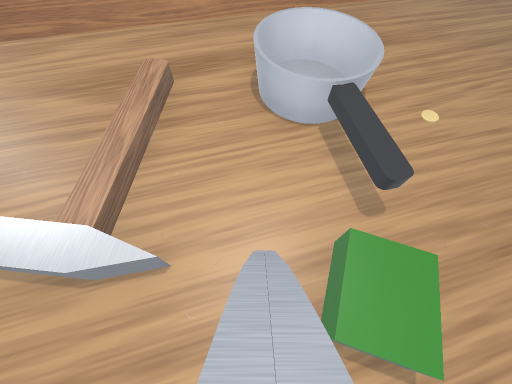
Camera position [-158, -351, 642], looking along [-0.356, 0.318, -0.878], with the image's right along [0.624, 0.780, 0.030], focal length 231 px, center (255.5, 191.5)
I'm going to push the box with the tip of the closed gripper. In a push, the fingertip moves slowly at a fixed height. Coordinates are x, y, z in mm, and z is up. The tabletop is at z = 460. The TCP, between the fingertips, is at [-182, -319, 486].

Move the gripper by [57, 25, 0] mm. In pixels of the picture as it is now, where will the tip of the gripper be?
[353, 301]

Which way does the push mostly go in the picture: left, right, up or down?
right

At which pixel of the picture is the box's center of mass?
[377, 296]

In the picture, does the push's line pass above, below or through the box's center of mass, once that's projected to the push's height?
Below it

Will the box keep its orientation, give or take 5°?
No.
